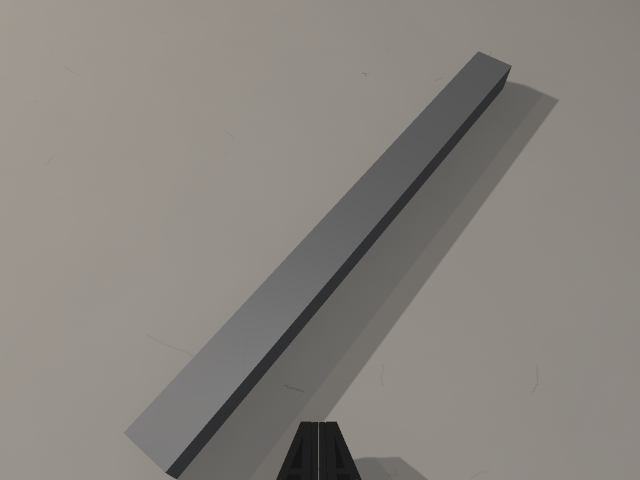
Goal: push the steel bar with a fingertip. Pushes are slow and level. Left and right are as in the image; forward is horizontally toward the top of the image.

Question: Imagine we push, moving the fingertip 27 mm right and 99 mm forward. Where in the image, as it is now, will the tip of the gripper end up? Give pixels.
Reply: [377, 213]

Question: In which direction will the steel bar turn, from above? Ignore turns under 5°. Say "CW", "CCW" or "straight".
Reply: straight

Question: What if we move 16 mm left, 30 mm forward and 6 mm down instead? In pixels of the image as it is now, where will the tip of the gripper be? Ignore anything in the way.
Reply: [277, 364]
